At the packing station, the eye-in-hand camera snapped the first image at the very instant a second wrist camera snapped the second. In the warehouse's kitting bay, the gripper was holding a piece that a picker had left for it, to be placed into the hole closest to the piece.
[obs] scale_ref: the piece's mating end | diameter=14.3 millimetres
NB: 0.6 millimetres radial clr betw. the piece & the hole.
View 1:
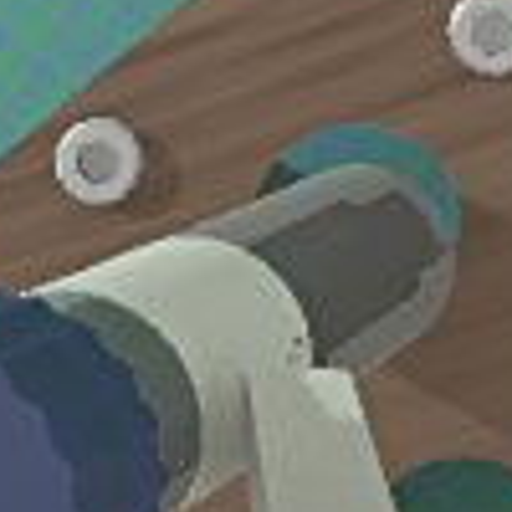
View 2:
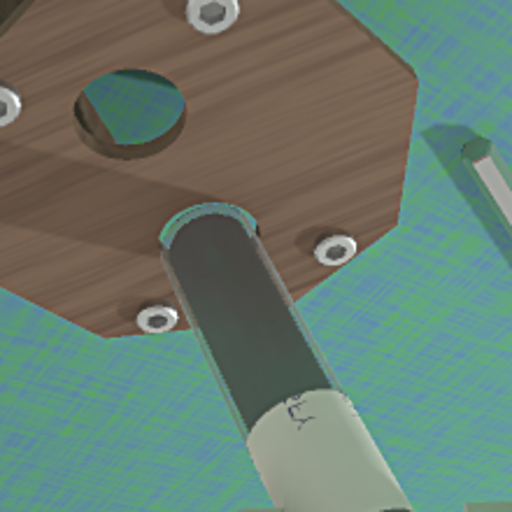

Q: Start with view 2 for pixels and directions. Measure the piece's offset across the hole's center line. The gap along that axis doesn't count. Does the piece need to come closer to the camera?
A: No.
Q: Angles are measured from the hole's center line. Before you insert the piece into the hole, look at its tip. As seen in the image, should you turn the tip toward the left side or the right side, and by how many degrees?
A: The right side, 12 degrees
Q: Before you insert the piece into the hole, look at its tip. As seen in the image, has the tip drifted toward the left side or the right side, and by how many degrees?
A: The left side, 12 degrees
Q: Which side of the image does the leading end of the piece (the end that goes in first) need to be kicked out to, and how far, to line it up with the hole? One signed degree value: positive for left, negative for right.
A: -12°
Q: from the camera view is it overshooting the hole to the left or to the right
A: to the left
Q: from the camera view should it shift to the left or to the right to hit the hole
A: to the right
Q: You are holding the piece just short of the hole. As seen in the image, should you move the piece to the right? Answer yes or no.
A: Yes
